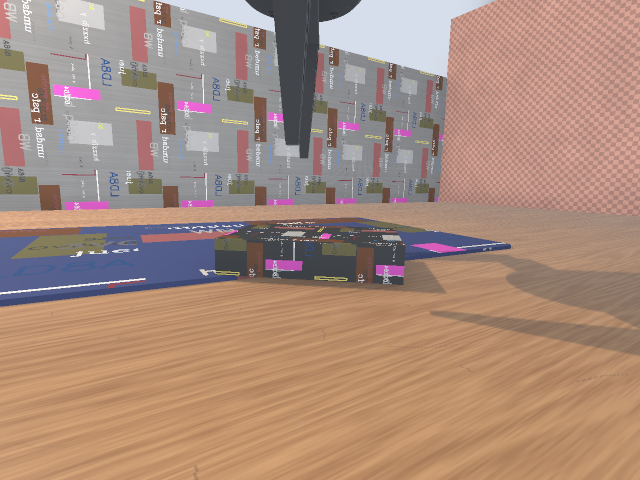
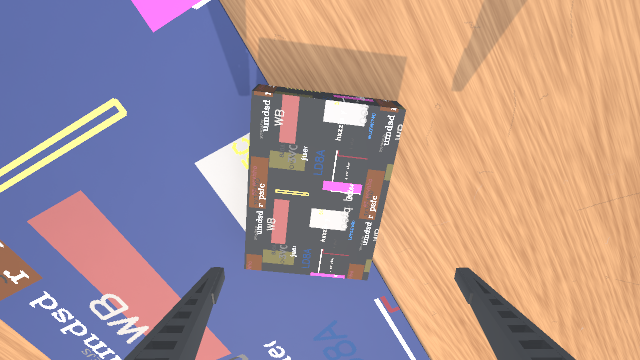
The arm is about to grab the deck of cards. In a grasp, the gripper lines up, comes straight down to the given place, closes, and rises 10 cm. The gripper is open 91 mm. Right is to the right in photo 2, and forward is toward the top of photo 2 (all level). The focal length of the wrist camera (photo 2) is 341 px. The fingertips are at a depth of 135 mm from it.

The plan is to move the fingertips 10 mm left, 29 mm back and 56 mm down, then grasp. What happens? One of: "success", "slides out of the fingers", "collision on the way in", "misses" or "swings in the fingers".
success
